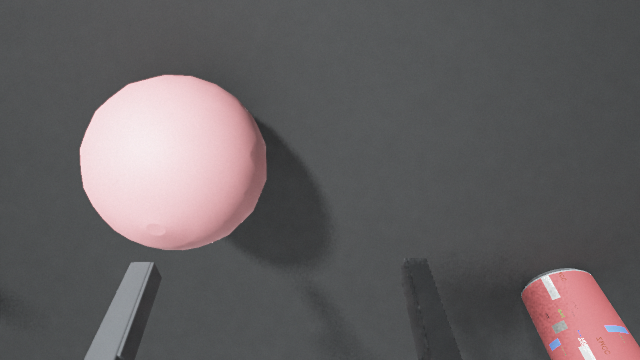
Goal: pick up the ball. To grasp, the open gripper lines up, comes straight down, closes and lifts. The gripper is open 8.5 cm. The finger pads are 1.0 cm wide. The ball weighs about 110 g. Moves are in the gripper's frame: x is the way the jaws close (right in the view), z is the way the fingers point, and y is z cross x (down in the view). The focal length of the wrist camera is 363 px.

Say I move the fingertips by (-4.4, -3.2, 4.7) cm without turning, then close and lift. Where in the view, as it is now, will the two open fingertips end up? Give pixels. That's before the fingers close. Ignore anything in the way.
(54, 117) and (279, 117)

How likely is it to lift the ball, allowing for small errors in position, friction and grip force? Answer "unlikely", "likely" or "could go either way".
could go either way
